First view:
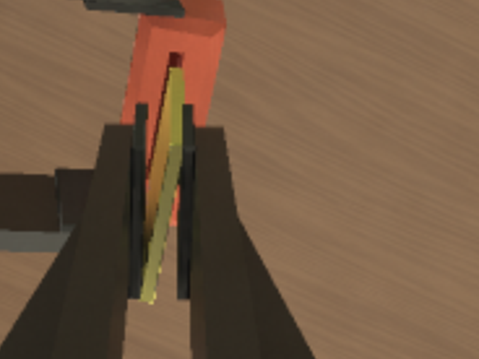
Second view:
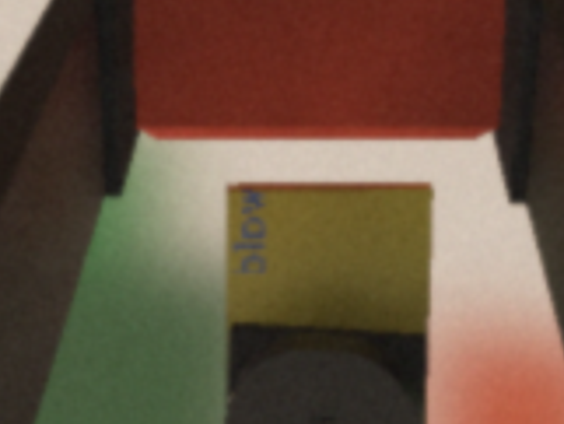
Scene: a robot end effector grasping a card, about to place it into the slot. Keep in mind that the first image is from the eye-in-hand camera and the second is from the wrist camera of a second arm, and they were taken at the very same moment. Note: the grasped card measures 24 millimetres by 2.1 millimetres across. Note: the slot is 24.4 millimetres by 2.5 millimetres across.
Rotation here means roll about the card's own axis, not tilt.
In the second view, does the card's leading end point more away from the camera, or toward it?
Toward
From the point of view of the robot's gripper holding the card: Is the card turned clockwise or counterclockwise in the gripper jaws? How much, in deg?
9° clockwise
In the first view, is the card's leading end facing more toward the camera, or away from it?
Away
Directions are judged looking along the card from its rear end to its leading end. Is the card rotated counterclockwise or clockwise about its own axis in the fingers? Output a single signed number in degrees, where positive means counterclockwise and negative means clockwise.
-9
